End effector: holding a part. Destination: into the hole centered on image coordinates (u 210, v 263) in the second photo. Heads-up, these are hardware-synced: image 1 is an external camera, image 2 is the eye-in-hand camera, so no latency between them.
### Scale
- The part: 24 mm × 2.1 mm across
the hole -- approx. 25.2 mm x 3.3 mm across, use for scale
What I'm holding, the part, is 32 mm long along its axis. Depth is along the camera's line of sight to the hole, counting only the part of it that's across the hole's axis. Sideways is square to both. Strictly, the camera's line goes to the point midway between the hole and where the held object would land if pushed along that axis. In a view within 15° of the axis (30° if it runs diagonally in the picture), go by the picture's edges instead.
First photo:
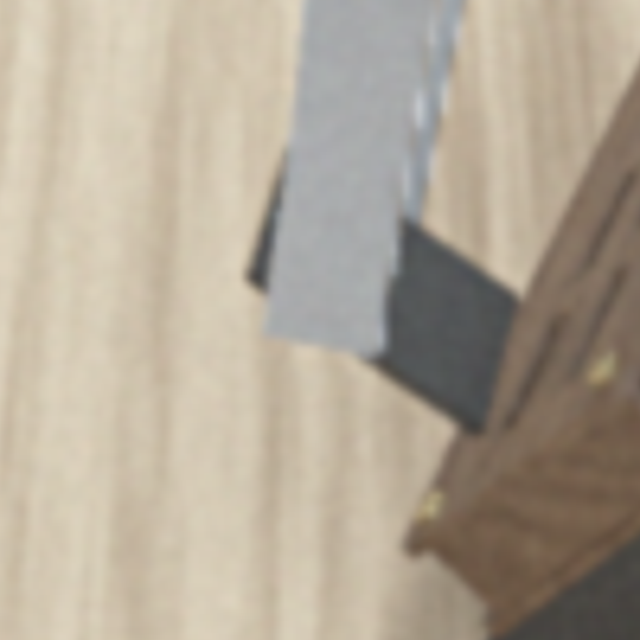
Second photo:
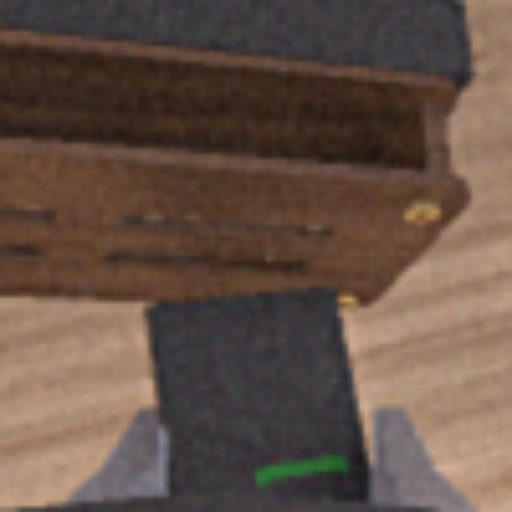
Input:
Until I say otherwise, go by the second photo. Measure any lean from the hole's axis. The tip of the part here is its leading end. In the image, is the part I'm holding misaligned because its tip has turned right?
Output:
No
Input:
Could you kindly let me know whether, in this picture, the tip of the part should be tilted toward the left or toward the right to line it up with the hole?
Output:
The tip should be tilted toward the right.
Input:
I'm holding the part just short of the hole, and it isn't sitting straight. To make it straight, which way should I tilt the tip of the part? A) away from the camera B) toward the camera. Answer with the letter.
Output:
A
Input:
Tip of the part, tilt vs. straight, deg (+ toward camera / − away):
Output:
6°
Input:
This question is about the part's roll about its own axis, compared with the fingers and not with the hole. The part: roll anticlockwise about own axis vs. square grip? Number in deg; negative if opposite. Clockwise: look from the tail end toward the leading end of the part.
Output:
-17
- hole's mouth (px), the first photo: (533, 372)
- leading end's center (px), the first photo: (498, 365)
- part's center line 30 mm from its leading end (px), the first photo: (282, 216)
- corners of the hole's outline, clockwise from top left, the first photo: (552, 321), (571, 305), (513, 426), (493, 441)
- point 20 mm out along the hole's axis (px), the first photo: (406, 252)
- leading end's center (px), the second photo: (241, 296)
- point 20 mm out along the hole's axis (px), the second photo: (214, 425)
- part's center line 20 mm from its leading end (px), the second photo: (268, 462)
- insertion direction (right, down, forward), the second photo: [-0.08, -0.87, 0.48]
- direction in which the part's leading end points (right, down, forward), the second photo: [-0.19, -0.91, 0.37]
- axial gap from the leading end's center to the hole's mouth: 4 mm
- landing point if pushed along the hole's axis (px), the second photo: (240, 264)
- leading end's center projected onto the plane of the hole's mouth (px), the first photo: (524, 390)
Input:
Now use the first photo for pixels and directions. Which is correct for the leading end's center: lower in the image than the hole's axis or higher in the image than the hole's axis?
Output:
lower
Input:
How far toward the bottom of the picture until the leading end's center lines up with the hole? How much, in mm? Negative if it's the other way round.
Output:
-2
